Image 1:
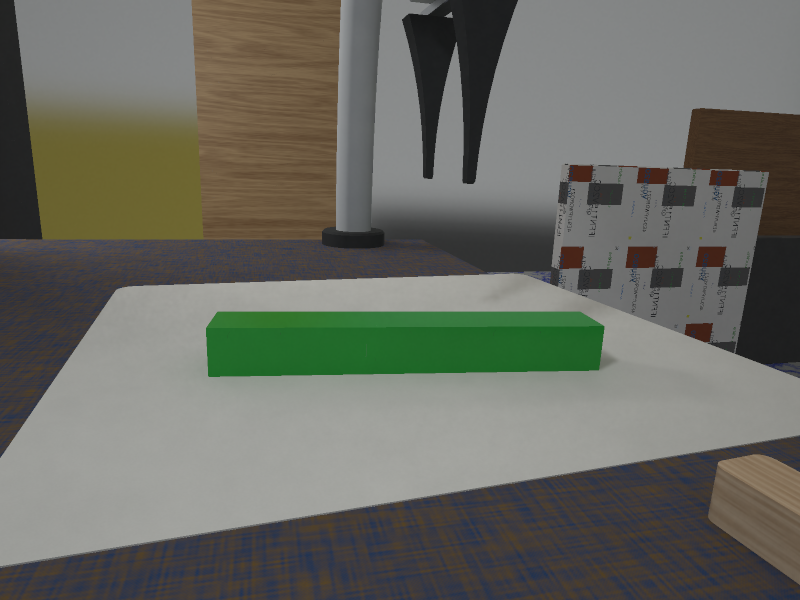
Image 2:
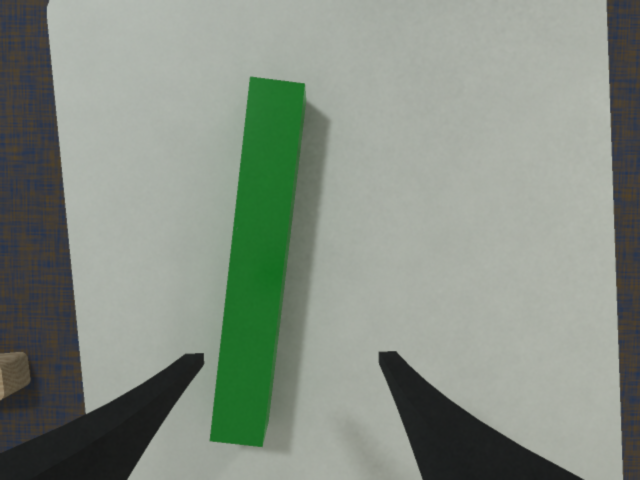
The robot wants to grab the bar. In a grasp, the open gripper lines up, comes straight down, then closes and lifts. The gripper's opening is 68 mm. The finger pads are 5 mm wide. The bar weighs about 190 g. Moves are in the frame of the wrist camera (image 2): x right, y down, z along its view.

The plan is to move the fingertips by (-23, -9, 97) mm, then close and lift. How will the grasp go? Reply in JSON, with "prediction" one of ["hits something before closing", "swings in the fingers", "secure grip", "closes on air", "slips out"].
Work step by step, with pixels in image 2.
Open fingertips: (218, 295) and (319, 294)
Their height above the table: 9 mm
Way in: clear.
The fingers overlap it by 18 mm from their tips.
Width at the pads: 34 mm
Once gripped, the pads press on it about 5° from head-on.
Weight: about 190 g
Center of mass: (260, 263), 22 mm horizontally from the middle of where it's gripped
The pads can hold that.
Answer: {"prediction": "secure grip"}
